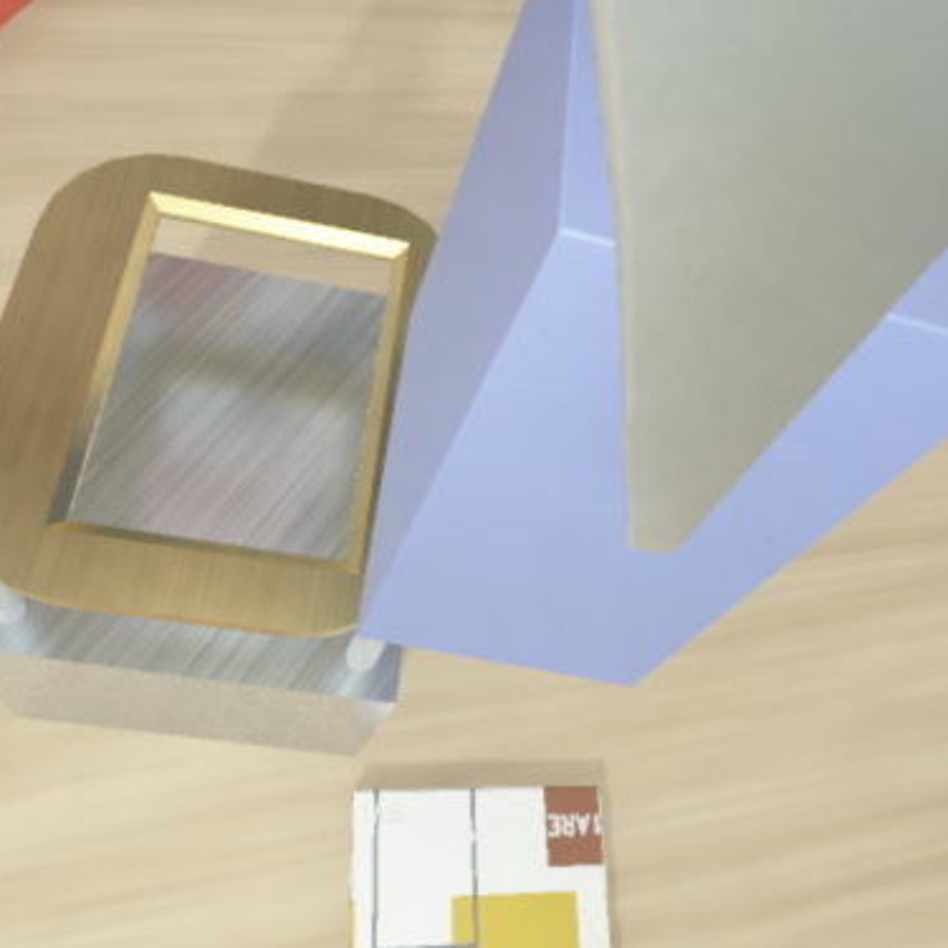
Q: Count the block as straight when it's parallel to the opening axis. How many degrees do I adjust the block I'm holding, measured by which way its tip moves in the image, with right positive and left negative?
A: 1.8°

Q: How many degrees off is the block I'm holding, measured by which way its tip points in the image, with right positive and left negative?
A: -1.8°

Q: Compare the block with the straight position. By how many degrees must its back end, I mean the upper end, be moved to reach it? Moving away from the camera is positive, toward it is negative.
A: -6.2°

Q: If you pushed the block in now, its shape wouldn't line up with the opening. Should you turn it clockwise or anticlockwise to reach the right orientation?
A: Turn it anticlockwise.

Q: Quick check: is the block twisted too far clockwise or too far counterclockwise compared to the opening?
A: clockwise

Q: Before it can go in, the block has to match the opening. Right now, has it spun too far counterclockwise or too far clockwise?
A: clockwise

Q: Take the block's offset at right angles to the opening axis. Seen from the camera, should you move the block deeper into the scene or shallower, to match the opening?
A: Deeper

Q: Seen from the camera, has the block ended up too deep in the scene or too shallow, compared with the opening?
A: Too shallow

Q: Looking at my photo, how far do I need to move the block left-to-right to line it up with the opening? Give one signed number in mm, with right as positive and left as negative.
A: -41 mm
